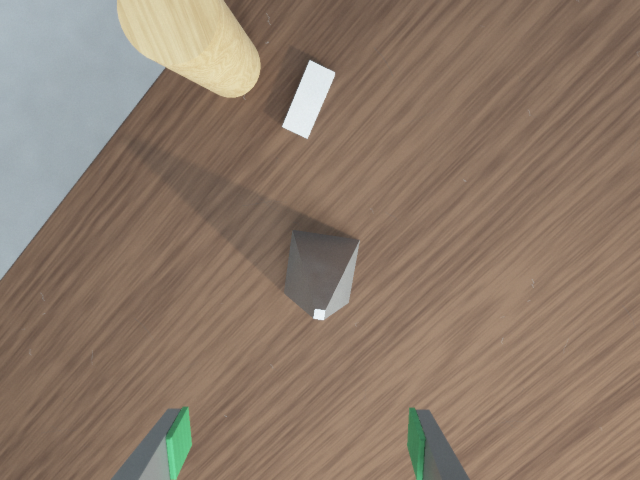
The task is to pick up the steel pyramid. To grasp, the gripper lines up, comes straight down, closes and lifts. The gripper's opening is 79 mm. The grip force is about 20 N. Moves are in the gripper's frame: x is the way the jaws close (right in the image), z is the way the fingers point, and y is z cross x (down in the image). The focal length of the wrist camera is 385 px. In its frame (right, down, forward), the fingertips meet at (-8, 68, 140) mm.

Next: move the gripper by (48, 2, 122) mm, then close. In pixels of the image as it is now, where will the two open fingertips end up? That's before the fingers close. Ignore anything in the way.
(323, 302) and (441, 302)

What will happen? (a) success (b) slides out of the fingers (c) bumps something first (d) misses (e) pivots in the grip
c
